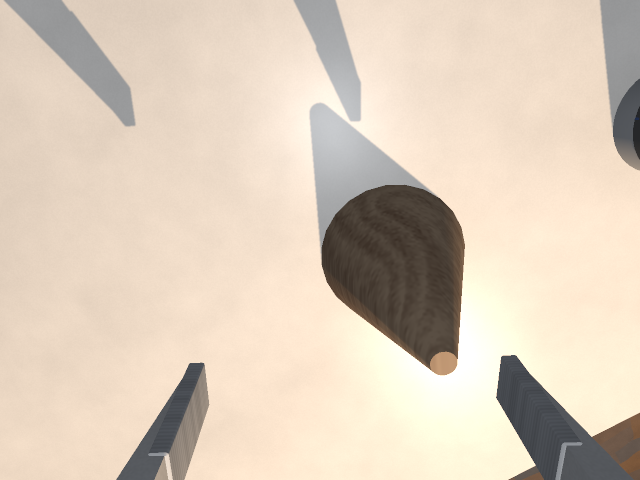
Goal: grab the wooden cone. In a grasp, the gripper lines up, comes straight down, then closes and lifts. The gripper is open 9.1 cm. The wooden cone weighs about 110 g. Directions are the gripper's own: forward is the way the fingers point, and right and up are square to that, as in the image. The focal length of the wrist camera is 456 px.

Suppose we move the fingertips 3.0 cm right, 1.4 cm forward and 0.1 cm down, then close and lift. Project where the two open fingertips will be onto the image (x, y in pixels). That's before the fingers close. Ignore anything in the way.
(303, 358) and (569, 351)

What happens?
It's held firmly, and lifts cleanly.

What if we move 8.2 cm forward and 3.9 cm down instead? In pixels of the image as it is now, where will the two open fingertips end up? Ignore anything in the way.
(250, 350) and (428, 346)

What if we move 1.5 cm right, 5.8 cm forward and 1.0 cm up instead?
(269, 279) and (483, 274)

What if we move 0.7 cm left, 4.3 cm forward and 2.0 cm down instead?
(219, 361) and (437, 356)

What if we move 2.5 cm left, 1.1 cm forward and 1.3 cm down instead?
(144, 397) and (408, 390)
